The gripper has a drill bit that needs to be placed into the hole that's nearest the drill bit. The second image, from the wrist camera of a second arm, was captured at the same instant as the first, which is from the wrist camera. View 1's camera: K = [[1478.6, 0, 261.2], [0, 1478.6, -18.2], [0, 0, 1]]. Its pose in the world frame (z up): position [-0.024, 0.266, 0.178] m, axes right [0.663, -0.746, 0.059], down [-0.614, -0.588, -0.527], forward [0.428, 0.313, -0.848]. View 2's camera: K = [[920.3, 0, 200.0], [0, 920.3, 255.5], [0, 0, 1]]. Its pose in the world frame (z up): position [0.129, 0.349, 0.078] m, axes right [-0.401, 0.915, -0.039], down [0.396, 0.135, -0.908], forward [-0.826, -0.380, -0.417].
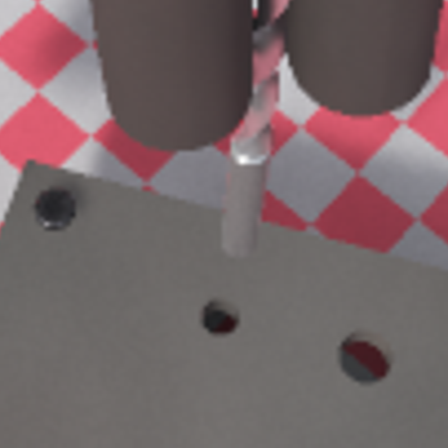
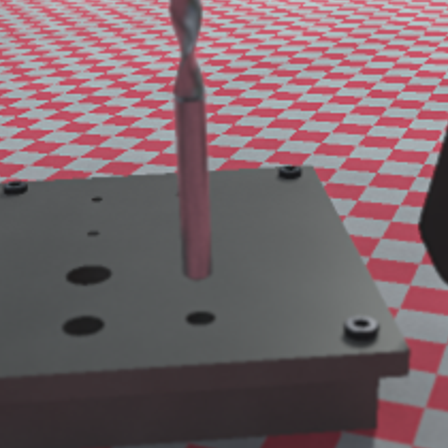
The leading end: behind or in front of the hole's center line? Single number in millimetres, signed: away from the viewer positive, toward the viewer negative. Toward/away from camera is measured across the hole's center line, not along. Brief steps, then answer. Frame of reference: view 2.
View 2: leading end at [197, 275], hole at [200, 318]
View 1: leading end at [239, 242], hole at [220, 317]
Let g be the gap along the axis, d the offset away from view 2's camera, and s the offset to the right in view 2
s ≈ -0.1 mm
In view 2 it looks 5.9 mm out along the axis: 0.88 g + 0.48 d = 5.9
In view 1 it looks 8.2 mm out along the axis: 0.33 g - 0.92 d + 0.19 s = 8.2
Solving: g = 9.7 mm, d = -5.5 mm
=> -5.5
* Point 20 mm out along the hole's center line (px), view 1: [227, 251]
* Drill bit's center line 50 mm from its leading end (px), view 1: [267, 11]
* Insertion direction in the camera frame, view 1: [-0.06, 0.53, 0.85]
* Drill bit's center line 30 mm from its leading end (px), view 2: [187, 55]
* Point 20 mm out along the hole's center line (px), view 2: [194, 190]
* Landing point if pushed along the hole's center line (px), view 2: [200, 337]
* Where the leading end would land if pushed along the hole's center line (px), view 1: [235, 274]
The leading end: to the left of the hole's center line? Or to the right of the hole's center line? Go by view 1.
Right
